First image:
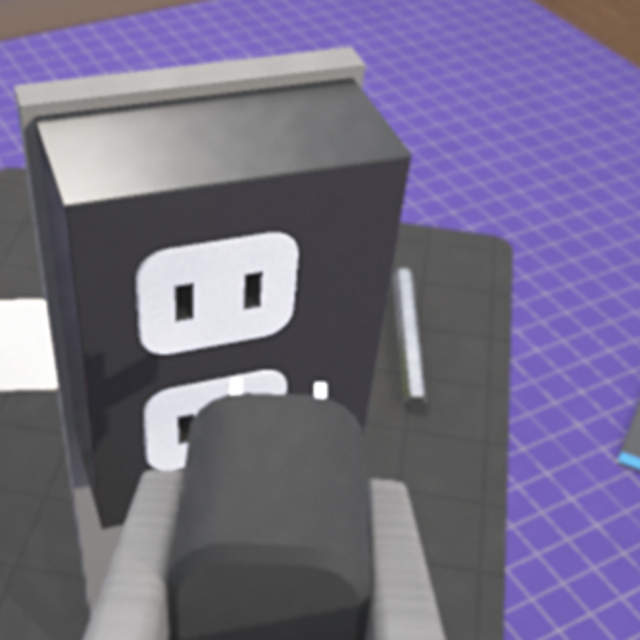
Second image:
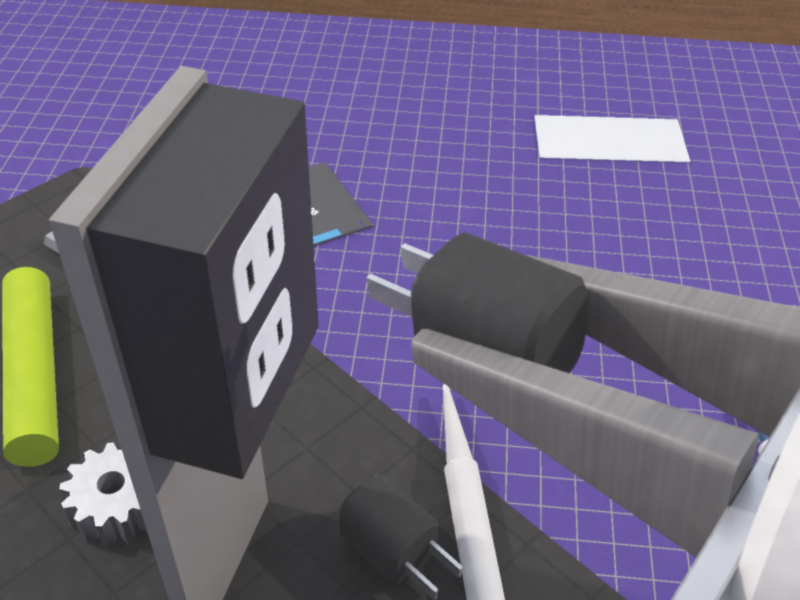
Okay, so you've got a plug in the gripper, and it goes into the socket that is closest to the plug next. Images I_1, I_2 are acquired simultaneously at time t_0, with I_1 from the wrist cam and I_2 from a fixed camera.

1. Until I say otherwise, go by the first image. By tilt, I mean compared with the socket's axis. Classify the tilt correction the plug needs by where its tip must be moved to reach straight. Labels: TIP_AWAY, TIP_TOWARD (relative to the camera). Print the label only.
TIP_TOWARD
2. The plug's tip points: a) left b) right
b
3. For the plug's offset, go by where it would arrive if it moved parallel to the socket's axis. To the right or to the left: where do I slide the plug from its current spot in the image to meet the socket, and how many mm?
To the left, 1.9 mm
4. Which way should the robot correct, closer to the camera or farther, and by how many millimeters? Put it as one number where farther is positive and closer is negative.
+4.9 mm
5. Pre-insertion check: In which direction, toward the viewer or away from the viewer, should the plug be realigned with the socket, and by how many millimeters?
Away from the viewer, 4.9 mm
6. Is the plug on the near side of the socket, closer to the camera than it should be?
Yes
